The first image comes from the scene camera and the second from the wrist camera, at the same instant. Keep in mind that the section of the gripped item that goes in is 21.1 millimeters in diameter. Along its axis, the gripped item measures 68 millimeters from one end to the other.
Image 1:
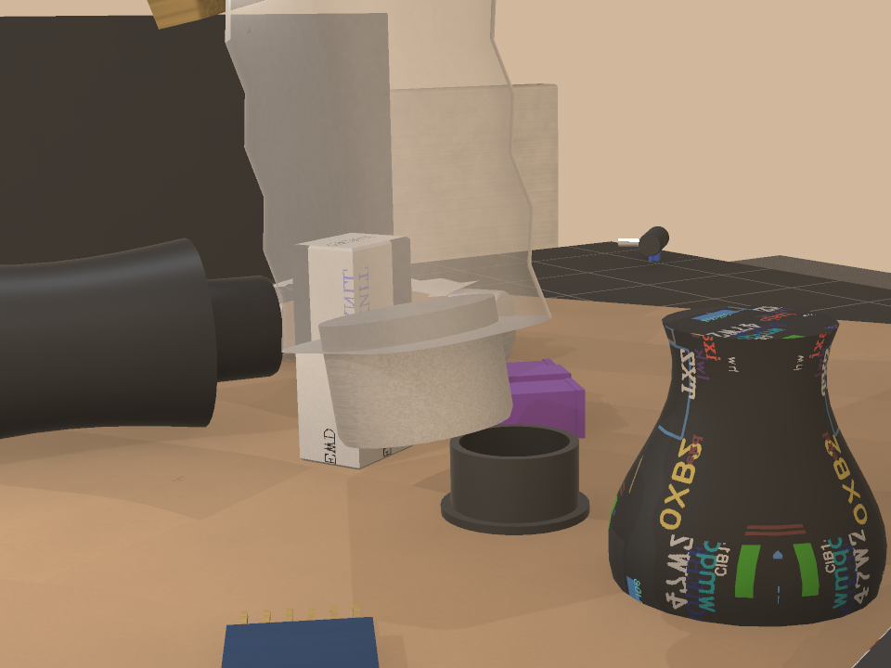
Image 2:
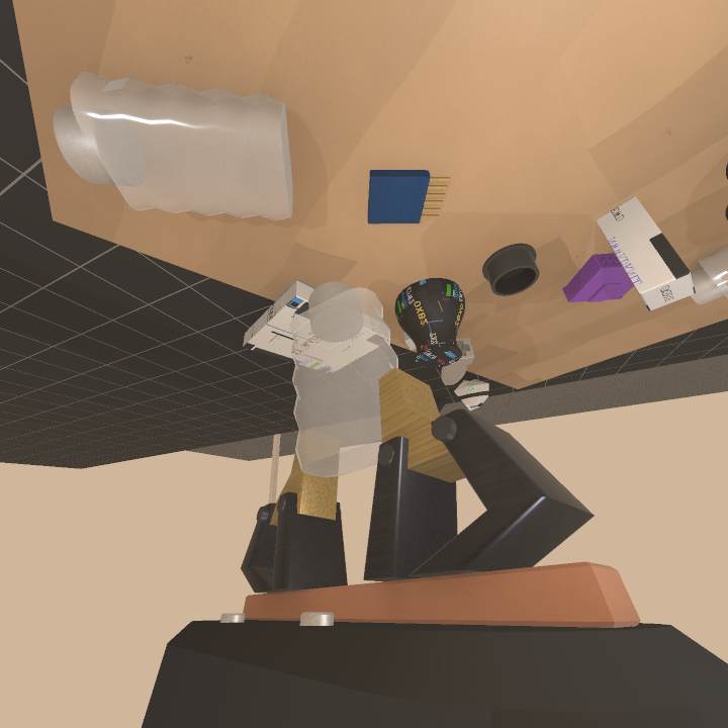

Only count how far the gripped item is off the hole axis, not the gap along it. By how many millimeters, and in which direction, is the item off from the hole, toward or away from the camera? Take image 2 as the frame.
61 mm toward the camera
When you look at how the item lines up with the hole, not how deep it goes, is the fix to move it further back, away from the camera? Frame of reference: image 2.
Yes
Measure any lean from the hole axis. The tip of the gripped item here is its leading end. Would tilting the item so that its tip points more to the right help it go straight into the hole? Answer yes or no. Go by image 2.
yes
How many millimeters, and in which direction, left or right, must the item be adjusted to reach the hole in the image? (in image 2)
84 mm, right
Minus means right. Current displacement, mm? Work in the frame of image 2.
84 mm
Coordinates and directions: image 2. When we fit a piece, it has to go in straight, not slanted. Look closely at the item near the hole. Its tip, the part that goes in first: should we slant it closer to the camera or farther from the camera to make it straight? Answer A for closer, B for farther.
A
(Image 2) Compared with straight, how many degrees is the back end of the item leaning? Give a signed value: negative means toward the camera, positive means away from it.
-5°
